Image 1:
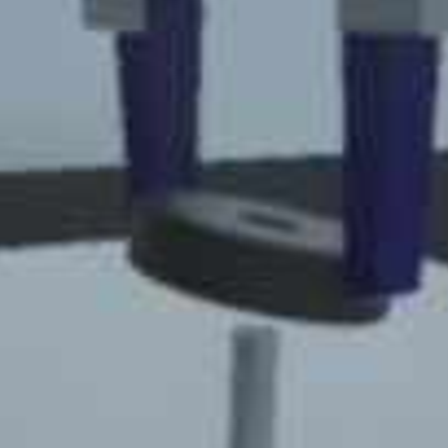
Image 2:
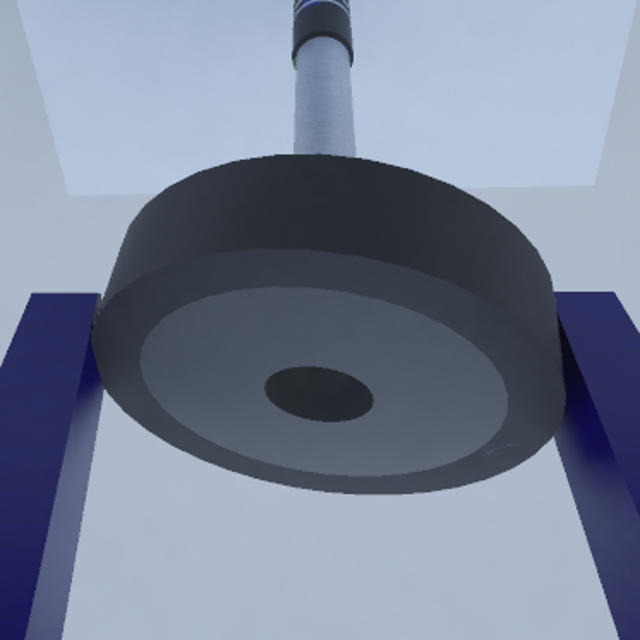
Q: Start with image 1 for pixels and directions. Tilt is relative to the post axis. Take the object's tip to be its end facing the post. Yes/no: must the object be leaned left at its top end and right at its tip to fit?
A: yes
